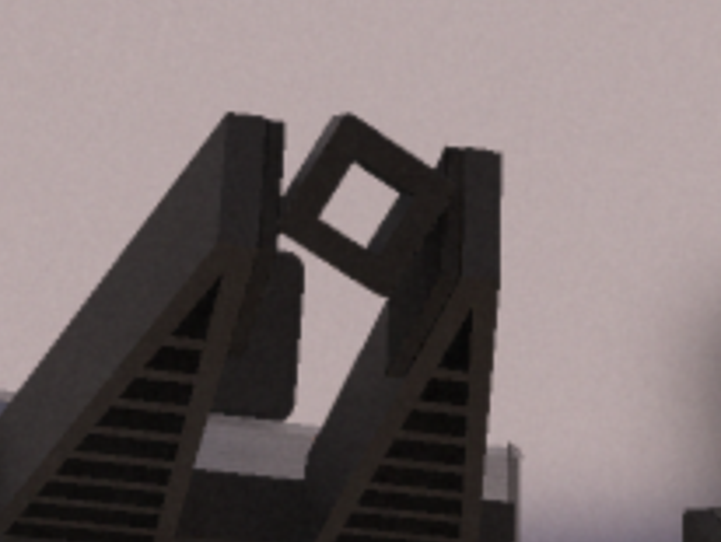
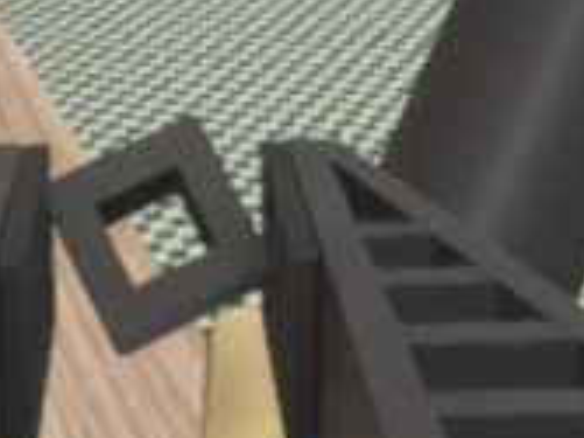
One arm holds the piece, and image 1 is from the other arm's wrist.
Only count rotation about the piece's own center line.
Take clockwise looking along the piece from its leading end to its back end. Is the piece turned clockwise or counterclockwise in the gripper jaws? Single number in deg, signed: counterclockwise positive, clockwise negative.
-25
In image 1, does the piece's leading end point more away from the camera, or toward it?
Toward
